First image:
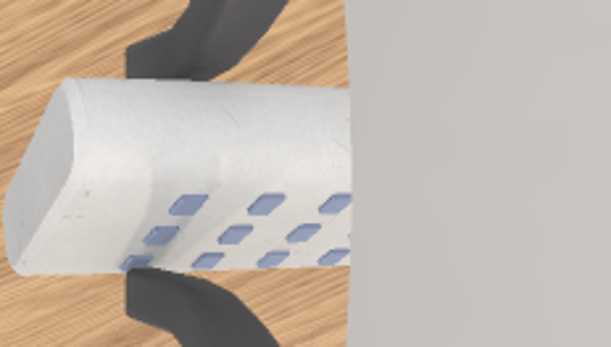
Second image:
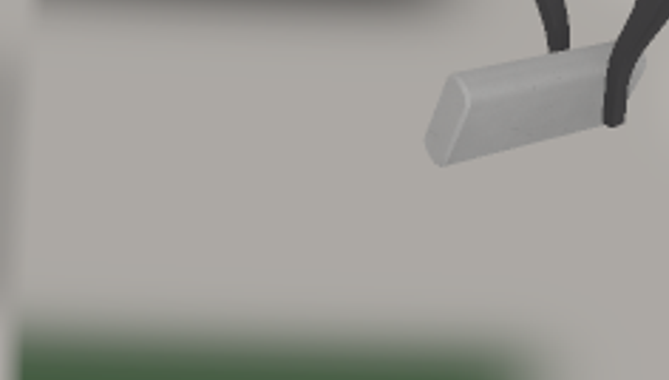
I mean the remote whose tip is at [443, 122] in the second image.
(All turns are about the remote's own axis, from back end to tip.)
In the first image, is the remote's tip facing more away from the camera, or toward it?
Away
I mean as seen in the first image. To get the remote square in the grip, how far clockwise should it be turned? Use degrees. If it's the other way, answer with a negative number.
+27
